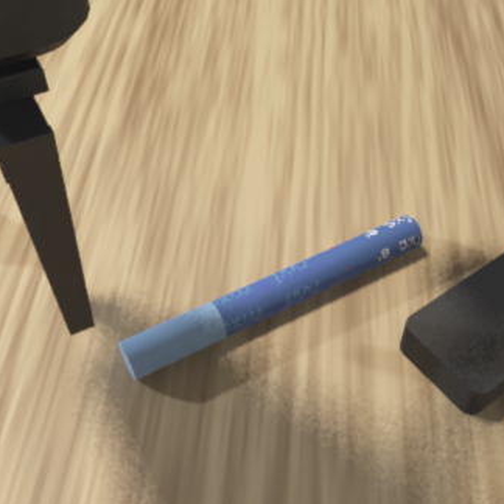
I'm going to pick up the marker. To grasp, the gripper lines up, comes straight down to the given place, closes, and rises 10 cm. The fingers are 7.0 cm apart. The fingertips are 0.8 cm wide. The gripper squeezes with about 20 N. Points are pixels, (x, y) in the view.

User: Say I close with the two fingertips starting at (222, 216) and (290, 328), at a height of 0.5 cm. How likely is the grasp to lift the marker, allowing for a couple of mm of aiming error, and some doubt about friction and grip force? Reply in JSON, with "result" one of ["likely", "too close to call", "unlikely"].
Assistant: {"result": "likely"}
